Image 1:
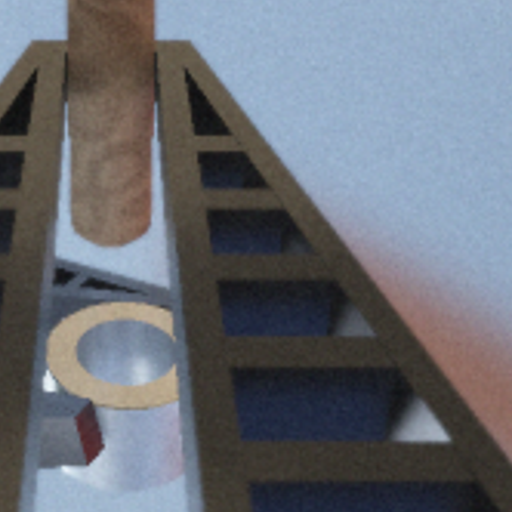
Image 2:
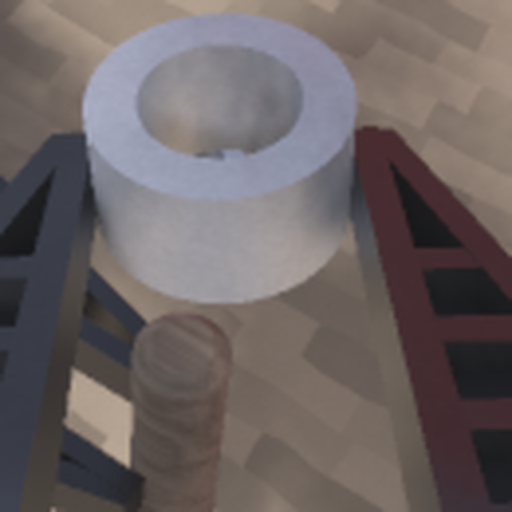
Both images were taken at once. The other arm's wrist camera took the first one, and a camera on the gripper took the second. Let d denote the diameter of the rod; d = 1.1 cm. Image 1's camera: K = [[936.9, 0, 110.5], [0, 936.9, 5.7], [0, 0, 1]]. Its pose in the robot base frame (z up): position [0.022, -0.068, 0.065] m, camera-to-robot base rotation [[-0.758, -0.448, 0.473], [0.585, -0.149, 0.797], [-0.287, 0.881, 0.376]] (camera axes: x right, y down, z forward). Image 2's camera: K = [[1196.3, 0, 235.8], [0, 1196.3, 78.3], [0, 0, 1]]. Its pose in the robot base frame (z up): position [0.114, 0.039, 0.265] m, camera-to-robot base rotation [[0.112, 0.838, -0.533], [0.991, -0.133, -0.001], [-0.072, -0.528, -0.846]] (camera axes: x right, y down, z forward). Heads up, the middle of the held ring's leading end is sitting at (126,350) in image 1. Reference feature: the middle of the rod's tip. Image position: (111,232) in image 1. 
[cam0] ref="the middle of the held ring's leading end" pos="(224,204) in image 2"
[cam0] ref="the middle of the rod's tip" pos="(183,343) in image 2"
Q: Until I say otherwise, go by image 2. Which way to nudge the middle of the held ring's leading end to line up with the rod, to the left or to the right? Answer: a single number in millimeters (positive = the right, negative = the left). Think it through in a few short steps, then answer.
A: Leading end at (224,204), rod at (183,343)
Gap along the axis ≈ 22.5 mm
Pushed straight on, it lands at (211,337)
Its miss has a component of 27.1 px to the right
Scale that way ≈ 9.12 px/mm
Offset = 27.1 / 9.12 = 3.0 mm
Answer: -3.0
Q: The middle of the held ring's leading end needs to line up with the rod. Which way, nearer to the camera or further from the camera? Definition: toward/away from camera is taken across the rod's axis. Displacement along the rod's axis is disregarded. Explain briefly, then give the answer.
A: Image 2: leading end at (224,204), rod at (183,343)
Image 1: leading end at (126,350), rod at (111,232)
Let g be the gap along the axis, d the offset away from image 2's camera, and s the offset to the right in image 2
s ≈ 3.0 mm
In image 2 it looks 13.4 mm out along the axis: 0.56 g + 0.83 d - 0.02 s = 13.4
In image 1 it looks 16.9 mm out along the axis: 0.81 g + 0.28 d - 0.52 s = 16.9
Solving: g = 22.4 mm, d = 1.1 mm
Answer: nearer
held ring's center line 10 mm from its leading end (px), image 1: (125,406)
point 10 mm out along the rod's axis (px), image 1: (111,291)
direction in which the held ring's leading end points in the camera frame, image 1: [0.02, -0.96, -0.29]
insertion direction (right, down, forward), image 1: [0.00, -0.92, -0.38]
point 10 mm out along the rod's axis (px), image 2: (187,288)
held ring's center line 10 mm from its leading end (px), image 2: (221,130)
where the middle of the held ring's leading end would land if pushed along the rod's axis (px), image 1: (127,223)
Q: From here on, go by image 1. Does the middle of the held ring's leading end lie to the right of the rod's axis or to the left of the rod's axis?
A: right
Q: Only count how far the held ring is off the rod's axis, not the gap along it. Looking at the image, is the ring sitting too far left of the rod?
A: No
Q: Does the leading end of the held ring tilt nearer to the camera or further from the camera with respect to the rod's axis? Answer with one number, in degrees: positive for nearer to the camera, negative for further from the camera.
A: -5
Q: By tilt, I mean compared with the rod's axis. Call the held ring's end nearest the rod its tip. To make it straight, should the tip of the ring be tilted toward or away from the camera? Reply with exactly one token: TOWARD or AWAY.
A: TOWARD
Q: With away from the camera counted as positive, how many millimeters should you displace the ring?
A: -2.2 mm
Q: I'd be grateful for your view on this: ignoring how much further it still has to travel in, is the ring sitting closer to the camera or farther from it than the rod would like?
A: farther
